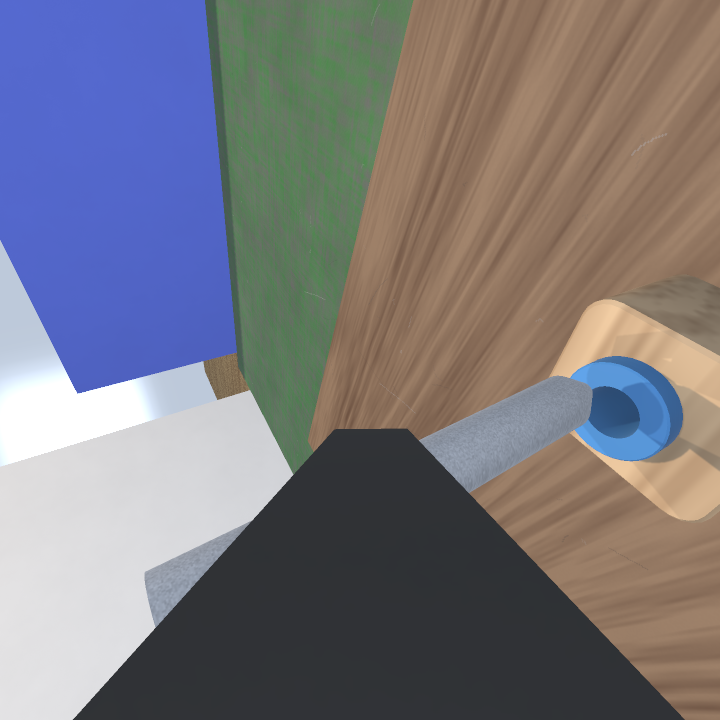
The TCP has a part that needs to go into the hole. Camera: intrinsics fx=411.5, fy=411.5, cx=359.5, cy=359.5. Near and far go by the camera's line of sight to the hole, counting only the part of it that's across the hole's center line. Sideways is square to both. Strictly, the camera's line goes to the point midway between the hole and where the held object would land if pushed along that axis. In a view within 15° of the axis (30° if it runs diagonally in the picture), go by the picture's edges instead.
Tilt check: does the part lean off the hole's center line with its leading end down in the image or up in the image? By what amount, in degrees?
up, 1.3°

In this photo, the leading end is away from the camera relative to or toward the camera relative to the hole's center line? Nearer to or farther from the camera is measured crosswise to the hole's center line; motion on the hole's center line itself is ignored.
toward

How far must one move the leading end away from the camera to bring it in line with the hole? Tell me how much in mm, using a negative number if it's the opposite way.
4.8

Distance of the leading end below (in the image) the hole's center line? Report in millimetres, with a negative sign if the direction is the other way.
-6.5

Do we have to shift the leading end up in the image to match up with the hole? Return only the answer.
no

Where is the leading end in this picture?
[583, 391]

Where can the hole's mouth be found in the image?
[610, 412]

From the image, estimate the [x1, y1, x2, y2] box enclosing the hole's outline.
[584, 386, 639, 438]

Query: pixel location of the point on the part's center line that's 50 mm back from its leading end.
[397, 490]

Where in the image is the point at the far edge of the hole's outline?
[589, 422]

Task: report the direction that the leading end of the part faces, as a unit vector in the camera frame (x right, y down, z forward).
[0.84, -0.28, 0.46]

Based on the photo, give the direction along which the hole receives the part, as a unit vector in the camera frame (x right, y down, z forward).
[0.85, -0.26, 0.45]

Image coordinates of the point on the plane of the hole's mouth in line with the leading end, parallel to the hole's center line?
[608, 378]

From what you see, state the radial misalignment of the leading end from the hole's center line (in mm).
8.1 mm
